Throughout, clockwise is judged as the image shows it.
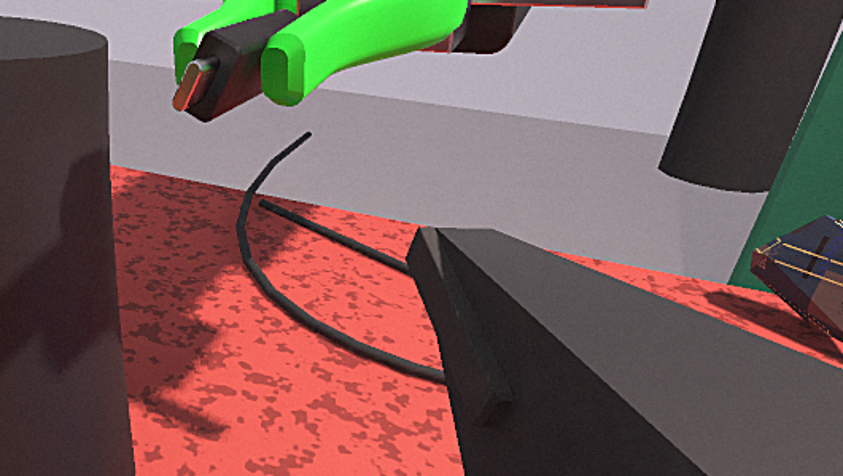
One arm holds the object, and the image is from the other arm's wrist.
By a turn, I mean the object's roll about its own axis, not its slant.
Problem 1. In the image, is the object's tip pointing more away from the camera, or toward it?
Toward
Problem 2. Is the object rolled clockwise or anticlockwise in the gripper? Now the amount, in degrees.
25 degrees clockwise
